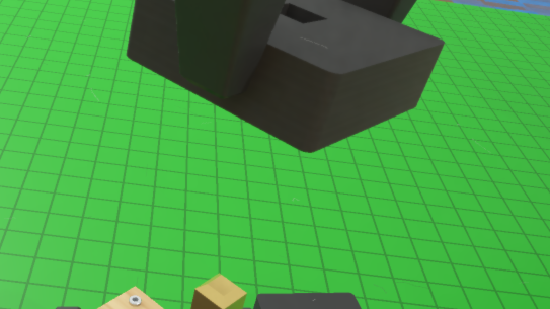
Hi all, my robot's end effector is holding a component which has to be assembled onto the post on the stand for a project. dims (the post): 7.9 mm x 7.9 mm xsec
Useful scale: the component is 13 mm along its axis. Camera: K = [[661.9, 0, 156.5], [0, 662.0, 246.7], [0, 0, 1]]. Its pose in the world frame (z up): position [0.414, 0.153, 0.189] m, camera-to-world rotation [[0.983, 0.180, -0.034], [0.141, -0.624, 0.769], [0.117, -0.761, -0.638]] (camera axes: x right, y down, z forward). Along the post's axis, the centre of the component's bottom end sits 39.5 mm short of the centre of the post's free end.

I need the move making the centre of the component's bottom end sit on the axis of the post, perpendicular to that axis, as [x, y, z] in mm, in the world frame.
[-1.8, -14.7, 0.0]
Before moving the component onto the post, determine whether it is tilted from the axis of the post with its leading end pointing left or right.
left
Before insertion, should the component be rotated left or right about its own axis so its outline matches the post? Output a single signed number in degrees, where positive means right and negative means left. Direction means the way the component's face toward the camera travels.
-1.0
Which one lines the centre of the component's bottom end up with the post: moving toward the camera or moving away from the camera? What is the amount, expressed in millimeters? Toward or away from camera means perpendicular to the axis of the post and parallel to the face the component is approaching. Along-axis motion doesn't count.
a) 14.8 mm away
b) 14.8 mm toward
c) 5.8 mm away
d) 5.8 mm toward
b
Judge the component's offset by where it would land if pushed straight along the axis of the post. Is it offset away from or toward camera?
Away
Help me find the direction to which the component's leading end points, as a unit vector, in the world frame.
[-0.06, -0.08, -0.99]
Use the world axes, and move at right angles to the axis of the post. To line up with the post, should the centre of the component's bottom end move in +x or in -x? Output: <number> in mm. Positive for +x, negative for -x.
-1.8
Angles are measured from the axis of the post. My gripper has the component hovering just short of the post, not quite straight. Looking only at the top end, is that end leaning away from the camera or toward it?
Away from the camera.
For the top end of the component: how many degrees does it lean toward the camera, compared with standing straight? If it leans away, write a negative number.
-5.1°
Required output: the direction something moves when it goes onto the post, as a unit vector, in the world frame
[0.00, 0.00, -1.00]
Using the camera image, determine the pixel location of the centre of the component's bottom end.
(274, 82)
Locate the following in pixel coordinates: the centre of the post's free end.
(222, 285)
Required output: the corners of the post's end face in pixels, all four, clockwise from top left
(207, 283), (221, 274), (237, 286), (223, 295)
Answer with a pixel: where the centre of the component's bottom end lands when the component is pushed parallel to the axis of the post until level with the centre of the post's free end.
(234, 243)
